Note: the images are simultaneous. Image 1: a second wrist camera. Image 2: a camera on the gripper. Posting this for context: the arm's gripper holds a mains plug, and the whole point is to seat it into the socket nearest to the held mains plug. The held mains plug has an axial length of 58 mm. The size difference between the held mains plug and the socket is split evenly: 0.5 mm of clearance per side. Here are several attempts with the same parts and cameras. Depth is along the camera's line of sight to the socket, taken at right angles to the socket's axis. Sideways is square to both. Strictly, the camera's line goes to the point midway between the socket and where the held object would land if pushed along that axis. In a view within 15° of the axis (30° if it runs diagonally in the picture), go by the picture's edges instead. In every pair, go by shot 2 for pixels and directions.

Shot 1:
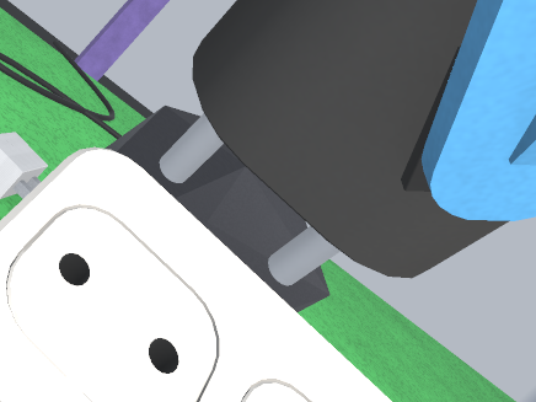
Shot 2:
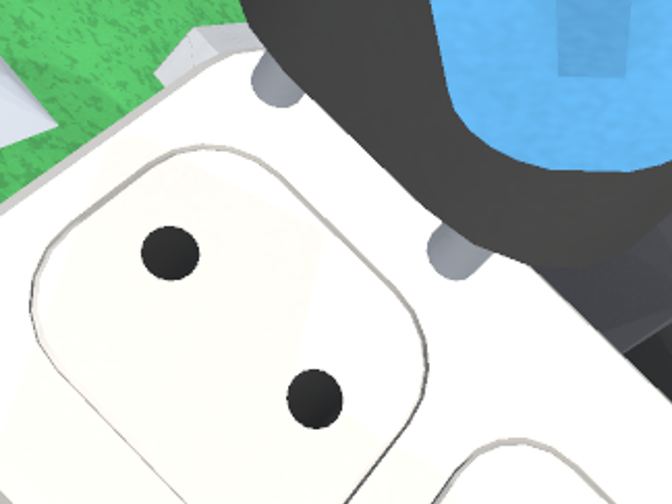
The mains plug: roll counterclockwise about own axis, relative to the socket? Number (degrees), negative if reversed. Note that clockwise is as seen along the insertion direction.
0
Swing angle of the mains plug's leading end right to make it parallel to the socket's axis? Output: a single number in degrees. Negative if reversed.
0
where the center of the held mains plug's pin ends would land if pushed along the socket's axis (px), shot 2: (241, 324)

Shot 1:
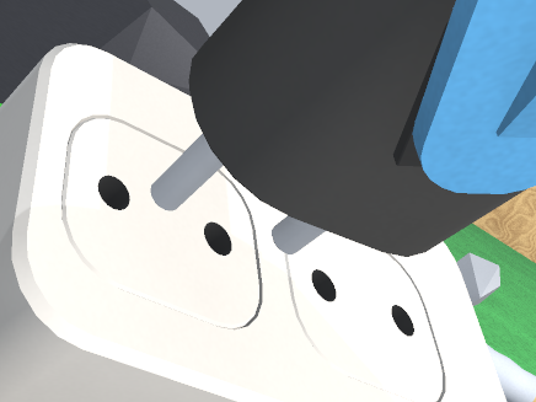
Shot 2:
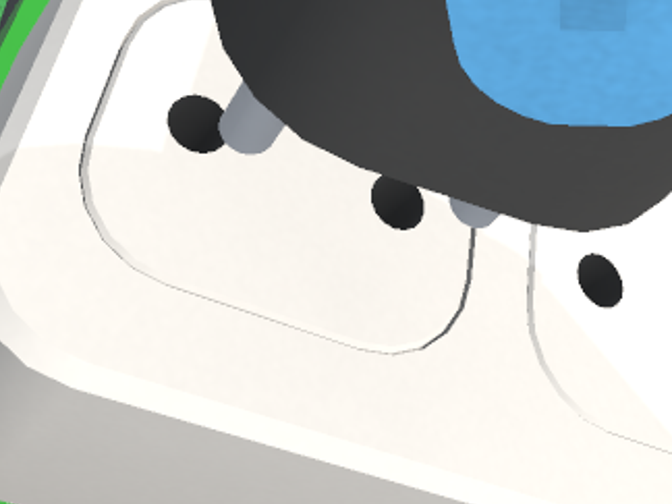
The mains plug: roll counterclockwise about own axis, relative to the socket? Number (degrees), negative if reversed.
0
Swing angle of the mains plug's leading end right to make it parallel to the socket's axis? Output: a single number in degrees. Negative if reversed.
-5
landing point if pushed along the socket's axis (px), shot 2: (301, 229)
